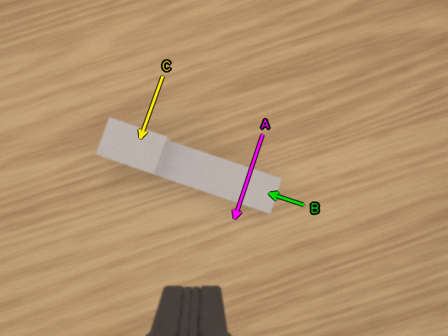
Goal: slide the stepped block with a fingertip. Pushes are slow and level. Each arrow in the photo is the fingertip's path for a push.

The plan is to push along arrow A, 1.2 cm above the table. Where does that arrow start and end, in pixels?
From [262, 135] to [234, 217]

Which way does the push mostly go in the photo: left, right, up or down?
down

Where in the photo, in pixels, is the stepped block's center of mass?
[176, 162]

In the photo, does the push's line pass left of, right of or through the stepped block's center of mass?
Right of it

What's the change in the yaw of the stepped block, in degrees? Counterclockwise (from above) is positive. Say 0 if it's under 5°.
-39
